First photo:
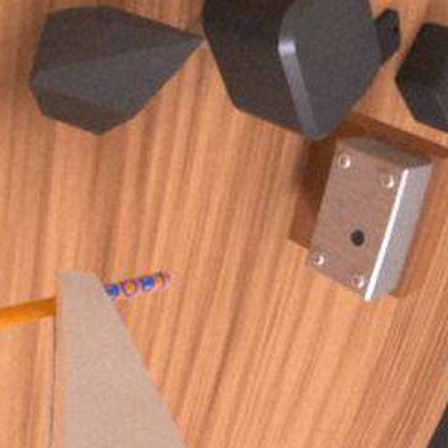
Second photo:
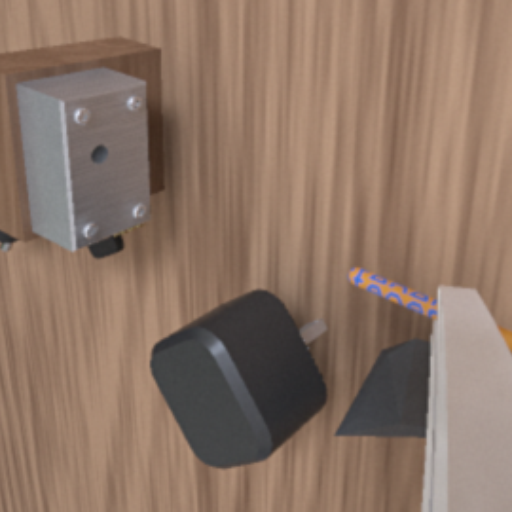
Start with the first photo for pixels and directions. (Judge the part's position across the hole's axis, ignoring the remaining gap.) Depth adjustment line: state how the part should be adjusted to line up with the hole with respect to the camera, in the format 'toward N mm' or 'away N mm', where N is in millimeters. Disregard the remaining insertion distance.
away 2 mm
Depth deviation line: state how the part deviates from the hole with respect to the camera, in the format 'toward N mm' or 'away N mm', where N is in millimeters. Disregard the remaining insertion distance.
toward 2 mm
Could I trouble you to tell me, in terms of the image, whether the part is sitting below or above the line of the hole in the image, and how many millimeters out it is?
Above, 3 mm
